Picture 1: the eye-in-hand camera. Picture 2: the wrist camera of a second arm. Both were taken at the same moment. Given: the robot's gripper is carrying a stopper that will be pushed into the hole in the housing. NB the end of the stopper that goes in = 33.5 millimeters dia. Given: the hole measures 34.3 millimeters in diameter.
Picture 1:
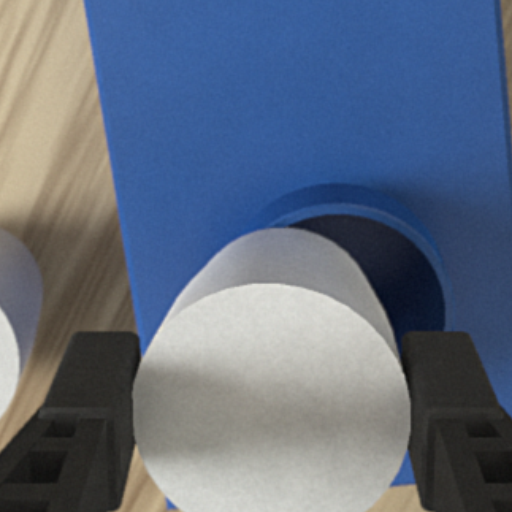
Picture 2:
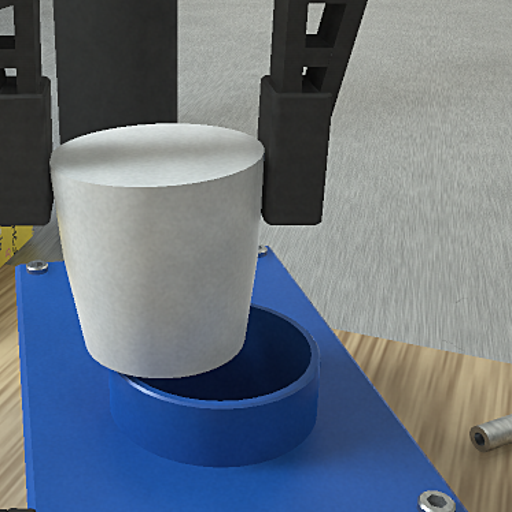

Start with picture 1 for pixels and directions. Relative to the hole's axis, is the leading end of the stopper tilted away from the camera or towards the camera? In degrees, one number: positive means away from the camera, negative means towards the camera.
1
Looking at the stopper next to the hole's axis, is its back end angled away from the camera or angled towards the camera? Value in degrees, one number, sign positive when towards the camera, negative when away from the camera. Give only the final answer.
1
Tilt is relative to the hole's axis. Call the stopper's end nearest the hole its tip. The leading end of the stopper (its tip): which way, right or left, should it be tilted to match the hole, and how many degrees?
Left, 2°
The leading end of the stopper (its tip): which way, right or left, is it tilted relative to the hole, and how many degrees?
Right, 2°
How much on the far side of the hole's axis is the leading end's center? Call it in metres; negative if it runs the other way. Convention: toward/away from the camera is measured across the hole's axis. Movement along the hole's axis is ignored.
-0.001
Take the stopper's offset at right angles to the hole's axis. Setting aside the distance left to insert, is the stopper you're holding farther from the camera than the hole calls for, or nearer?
Nearer
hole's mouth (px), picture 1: (337, 316)
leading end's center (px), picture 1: (283, 314)
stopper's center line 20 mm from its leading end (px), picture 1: (276, 368)
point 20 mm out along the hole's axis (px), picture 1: (342, 372)
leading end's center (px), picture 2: (164, 335)
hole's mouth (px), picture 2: (213, 345)
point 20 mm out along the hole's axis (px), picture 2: (214, 243)
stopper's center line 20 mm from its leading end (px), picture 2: (159, 232)
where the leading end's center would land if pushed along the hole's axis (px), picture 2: (164, 343)
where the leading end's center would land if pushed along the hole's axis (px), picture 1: (283, 310)
